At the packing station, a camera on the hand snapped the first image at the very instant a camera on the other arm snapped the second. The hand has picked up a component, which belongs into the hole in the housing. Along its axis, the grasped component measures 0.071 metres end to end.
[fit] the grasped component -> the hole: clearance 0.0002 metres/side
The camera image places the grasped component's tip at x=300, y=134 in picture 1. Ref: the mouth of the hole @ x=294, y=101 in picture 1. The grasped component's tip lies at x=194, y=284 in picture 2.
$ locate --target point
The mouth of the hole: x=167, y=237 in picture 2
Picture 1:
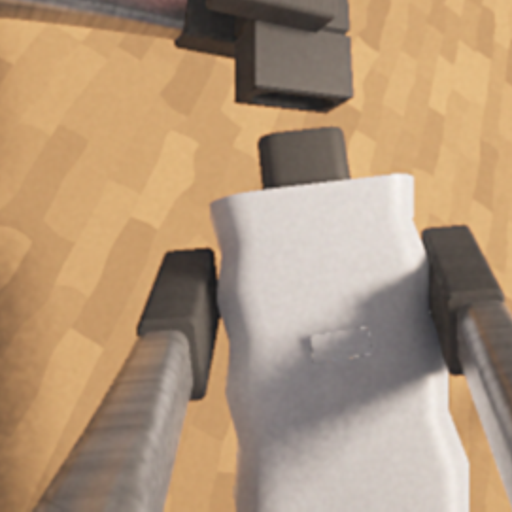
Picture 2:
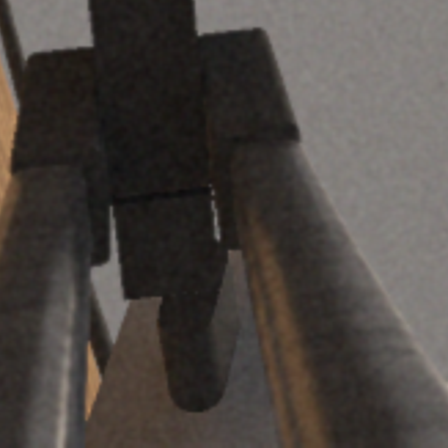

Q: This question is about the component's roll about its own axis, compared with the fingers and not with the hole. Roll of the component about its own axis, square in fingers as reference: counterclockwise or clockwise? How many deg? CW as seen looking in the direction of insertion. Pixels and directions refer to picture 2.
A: clockwise, 9°
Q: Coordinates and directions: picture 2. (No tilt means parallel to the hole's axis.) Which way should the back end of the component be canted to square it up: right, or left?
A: It should be canted left.
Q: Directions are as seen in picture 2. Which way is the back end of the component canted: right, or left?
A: It's canted right.
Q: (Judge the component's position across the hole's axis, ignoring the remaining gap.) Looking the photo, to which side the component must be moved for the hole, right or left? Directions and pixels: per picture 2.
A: Left
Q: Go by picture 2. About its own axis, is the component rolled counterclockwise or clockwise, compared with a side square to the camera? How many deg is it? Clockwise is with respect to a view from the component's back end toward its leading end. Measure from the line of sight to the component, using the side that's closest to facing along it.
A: counterclockwise, 21°
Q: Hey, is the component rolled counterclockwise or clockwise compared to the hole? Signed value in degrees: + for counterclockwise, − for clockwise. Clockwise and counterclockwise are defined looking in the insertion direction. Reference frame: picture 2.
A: 19
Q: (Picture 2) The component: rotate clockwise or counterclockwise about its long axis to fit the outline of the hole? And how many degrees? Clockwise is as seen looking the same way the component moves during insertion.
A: clockwise, 19°
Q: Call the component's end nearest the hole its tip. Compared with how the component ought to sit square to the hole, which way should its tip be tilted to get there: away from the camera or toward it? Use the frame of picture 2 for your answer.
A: Away from the camera
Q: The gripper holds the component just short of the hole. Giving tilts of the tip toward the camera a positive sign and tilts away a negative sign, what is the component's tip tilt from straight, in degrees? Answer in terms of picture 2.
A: +6°
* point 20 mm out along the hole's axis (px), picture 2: x=182, y=382
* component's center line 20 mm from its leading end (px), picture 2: x=214, y=409
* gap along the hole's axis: 6.5 mm
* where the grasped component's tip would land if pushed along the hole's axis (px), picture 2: x=189, y=235
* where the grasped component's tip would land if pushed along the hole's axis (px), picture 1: x=299, y=97
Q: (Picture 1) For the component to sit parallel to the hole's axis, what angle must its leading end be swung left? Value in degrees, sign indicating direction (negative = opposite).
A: -6
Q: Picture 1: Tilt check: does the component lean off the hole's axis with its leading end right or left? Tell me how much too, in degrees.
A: left, 6°
